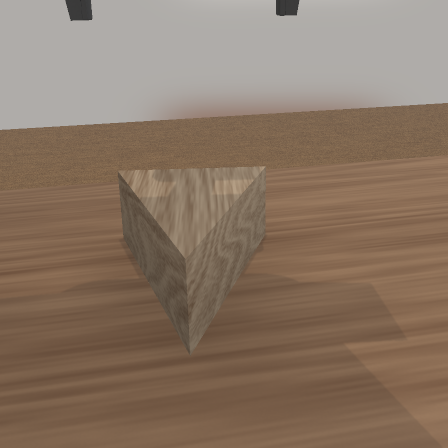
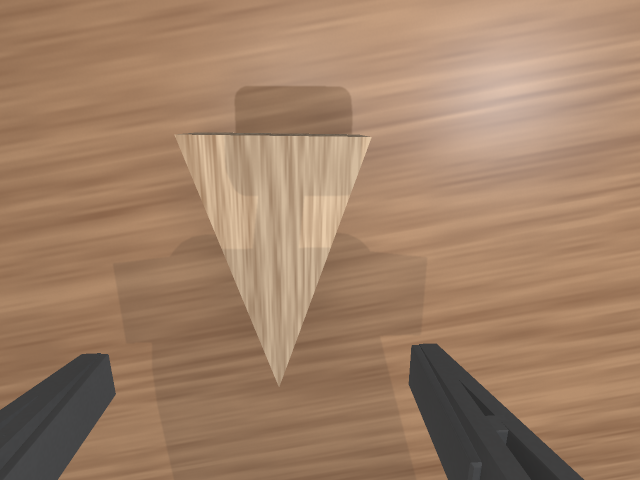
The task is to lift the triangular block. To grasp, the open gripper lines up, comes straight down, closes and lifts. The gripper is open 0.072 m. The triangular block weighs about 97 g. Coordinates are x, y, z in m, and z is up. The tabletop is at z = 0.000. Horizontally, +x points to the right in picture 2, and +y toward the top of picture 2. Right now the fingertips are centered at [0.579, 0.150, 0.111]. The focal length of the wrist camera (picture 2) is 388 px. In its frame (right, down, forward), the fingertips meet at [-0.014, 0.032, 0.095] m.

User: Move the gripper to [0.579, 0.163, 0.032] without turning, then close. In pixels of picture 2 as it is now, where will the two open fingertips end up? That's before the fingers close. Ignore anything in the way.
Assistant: [195, 231] and [363, 228]

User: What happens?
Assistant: It's held firmly, and lifts cleanly.

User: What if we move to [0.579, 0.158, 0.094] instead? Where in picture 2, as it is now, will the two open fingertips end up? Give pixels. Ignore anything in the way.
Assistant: [137, 310] and [397, 304]

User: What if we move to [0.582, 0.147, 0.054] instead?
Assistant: [190, 288] and [376, 284]

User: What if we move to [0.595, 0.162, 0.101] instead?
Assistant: [186, 307] and [461, 300]

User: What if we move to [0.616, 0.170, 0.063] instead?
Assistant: [277, 236] and [480, 233]
